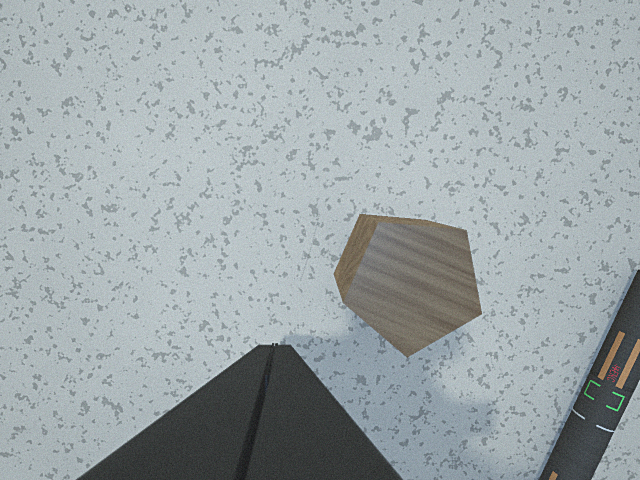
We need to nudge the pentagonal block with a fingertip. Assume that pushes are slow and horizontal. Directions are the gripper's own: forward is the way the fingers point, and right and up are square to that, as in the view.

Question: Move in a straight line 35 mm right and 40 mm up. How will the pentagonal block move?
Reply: It slides, and turns clockwise by about 50° (seen from above).
